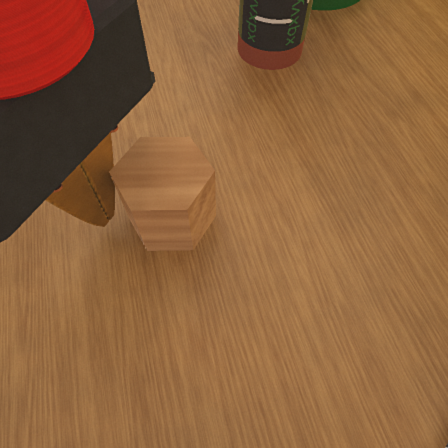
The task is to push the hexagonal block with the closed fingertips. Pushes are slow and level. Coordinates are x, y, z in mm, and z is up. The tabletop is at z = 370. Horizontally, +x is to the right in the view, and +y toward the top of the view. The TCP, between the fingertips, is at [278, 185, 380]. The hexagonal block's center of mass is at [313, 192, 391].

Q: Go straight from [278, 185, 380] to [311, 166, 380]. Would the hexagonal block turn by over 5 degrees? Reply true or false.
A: true
